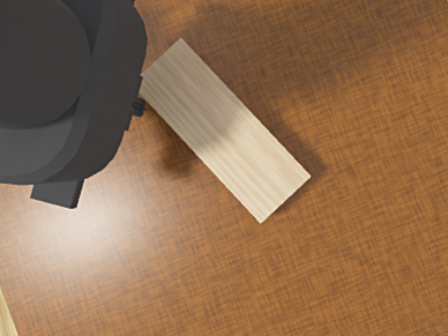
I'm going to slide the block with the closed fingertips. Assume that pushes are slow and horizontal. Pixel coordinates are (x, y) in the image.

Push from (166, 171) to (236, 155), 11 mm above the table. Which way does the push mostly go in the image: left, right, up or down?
right

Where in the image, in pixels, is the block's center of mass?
(223, 131)

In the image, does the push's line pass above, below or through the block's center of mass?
Below it

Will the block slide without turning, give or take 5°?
No.
